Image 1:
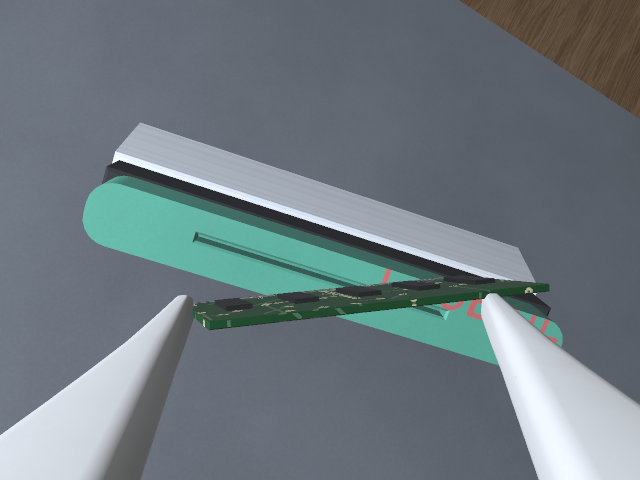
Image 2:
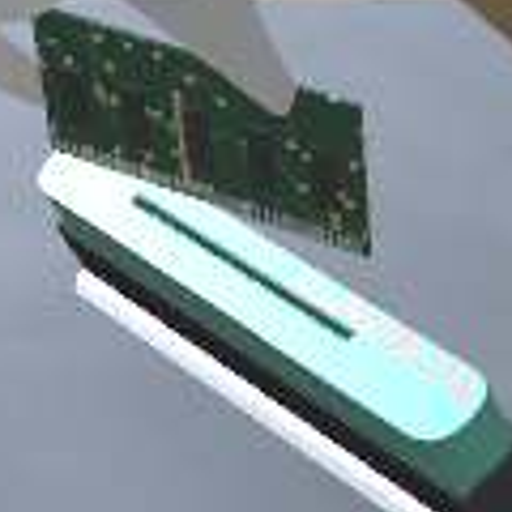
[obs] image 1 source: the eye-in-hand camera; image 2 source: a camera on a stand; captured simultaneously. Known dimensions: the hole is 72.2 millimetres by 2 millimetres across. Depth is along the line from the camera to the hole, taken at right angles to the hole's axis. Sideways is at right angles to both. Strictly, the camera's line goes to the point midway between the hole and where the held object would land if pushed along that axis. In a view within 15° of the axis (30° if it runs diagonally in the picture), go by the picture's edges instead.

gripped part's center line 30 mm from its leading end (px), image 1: [381, 302]
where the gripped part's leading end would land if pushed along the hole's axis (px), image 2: [243, 258]
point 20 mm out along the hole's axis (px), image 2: [195, 197]
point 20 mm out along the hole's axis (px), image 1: [330, 301]
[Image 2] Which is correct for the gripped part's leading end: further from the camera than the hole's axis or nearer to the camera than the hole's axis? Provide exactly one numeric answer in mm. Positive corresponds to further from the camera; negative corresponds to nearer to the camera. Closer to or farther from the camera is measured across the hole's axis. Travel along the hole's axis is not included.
0.4
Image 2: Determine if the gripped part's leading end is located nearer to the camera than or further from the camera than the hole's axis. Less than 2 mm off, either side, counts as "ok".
ok
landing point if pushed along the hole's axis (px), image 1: [326, 271]
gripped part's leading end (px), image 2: [207, 200]
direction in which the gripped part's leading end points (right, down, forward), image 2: [0.08, 0.79, 0.61]
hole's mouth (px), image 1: [324, 277]
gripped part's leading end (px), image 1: [332, 291]
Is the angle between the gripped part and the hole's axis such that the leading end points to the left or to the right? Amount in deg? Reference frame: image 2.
left, 19.3°
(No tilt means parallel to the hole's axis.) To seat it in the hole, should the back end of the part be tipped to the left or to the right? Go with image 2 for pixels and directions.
left
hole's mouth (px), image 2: [237, 264]
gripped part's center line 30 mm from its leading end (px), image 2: [193, 79]
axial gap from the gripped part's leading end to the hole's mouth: 17.4 mm
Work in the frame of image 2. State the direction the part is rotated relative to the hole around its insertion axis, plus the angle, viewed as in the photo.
counterclockwise, 20.3°
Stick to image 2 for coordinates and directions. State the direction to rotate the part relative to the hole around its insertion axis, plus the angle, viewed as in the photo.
clockwise, 20.3°
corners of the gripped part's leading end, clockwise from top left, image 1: [190, 302], [454, 276], [455, 282], [191, 309]
